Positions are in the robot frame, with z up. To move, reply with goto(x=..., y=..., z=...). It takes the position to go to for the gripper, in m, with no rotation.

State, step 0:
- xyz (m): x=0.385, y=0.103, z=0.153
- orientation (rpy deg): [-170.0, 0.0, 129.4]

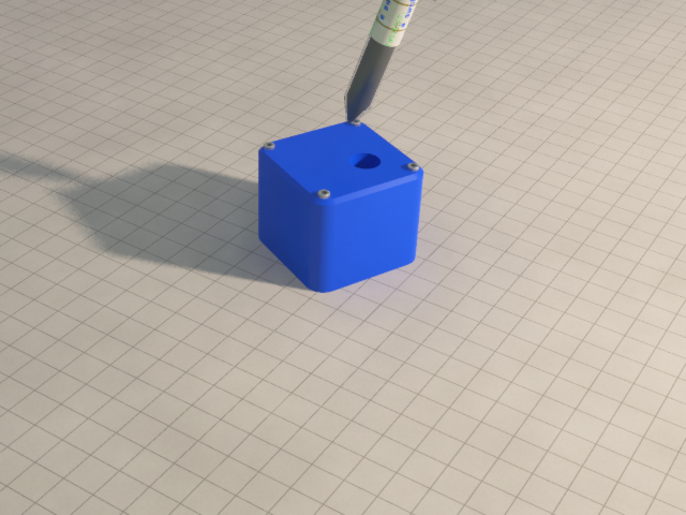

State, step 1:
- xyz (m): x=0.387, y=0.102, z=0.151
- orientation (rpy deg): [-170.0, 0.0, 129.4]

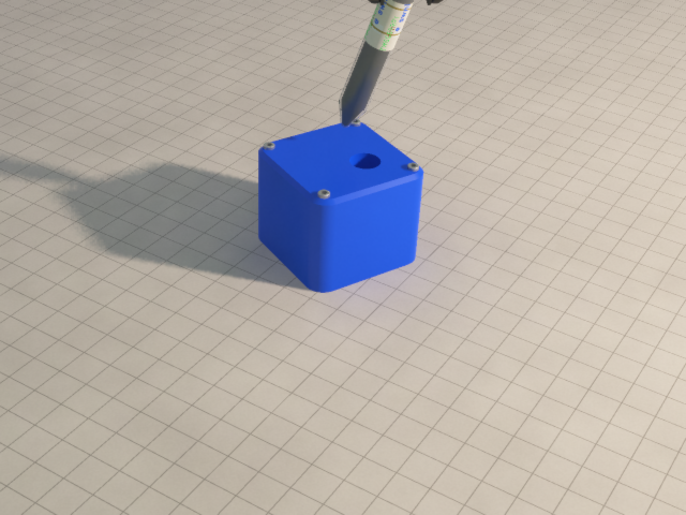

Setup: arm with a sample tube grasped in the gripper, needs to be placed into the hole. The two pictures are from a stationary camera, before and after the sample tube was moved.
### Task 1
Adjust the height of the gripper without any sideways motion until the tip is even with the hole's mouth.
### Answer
goto(x=0.387, y=0.102, z=0.140)
